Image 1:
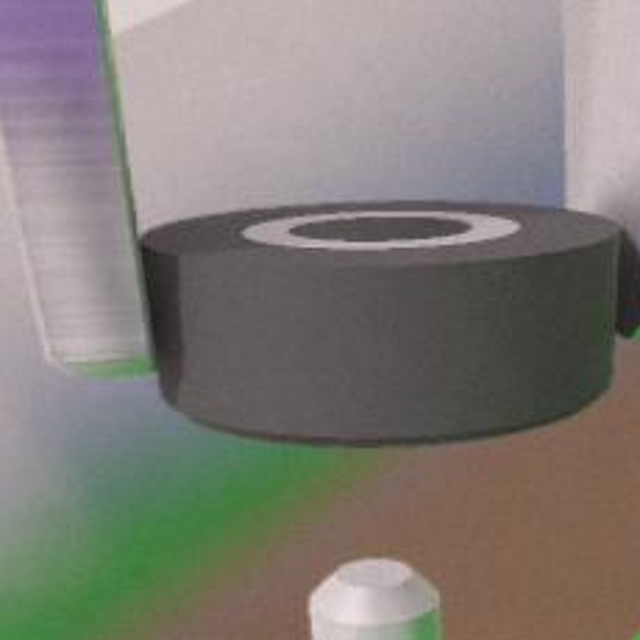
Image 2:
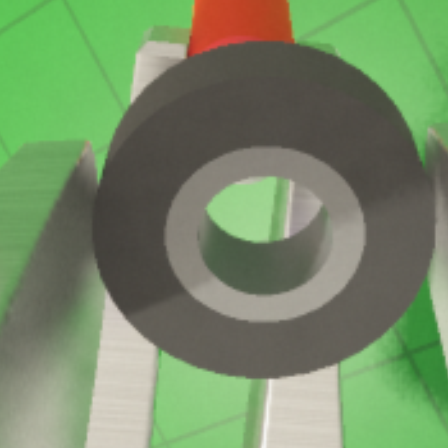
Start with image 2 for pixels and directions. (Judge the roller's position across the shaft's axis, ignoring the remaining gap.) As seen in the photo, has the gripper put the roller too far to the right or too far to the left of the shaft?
It has put it too far to the right.
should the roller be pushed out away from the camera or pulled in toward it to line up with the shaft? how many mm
pushed out away from the camera, 2 mm
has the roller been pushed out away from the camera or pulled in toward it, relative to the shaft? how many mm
pulled in toward the camera, 2 mm
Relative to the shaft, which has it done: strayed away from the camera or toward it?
toward
